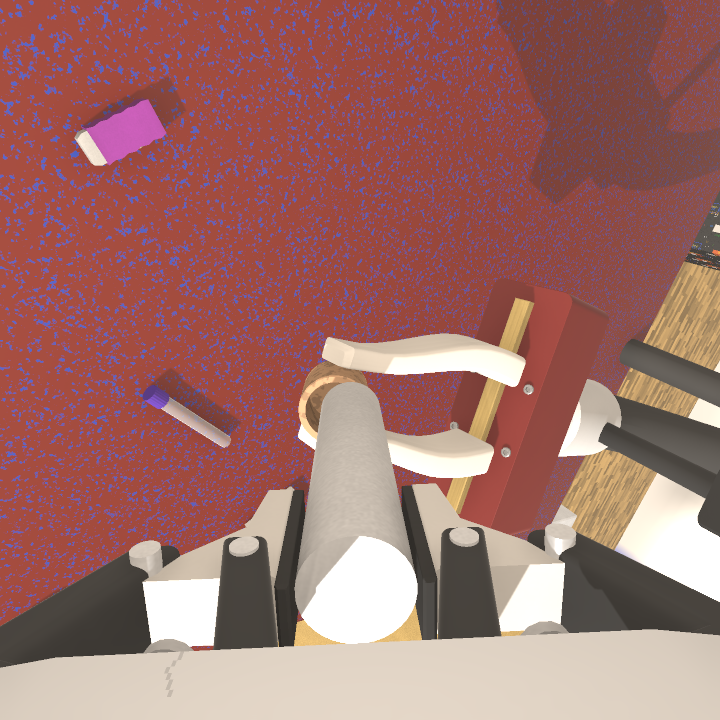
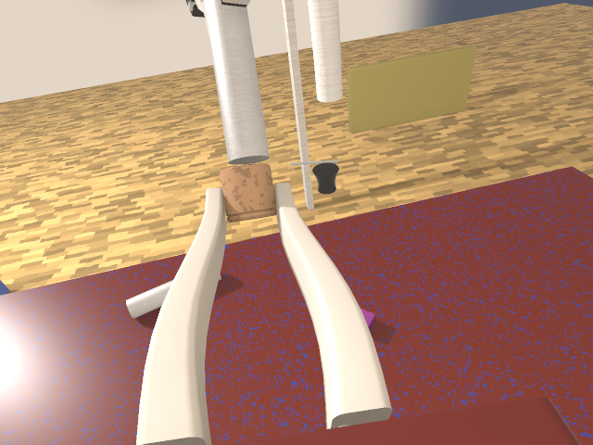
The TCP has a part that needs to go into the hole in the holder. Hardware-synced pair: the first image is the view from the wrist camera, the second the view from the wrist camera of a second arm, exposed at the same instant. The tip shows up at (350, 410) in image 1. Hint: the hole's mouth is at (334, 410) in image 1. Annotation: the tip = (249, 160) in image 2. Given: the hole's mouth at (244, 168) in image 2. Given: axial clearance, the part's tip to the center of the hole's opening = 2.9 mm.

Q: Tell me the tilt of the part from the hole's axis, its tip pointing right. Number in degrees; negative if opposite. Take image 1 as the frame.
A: 0

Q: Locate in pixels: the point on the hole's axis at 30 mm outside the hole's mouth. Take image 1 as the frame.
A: (332, 445)

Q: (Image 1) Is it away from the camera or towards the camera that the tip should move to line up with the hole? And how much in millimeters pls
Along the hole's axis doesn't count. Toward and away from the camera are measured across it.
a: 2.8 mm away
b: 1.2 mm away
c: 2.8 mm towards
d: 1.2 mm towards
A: b

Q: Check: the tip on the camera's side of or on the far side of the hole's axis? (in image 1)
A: Camera's side

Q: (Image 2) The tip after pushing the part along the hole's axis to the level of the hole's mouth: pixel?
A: (250, 166)

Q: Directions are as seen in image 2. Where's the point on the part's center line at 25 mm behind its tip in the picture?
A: (241, 107)

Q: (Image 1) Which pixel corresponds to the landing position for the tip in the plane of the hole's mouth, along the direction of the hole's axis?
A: (350, 407)

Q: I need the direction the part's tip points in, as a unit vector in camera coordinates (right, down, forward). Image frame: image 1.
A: [-0.03, -0.22, 0.98]

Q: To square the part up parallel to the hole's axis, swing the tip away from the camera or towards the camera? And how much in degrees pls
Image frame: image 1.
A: 1 degree towards

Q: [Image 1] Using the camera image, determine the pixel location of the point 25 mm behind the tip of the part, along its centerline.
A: (351, 438)

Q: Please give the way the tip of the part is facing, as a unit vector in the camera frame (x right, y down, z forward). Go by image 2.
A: [0.15, 0.99, 0.00]

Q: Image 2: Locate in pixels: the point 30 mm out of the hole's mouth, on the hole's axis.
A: (235, 107)

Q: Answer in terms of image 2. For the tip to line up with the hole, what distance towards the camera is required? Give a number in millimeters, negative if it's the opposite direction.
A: -4.8

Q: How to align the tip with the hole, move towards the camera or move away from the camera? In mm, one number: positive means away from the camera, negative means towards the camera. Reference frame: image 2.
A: +4.8

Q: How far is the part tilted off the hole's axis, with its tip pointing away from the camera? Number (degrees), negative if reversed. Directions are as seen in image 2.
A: 0
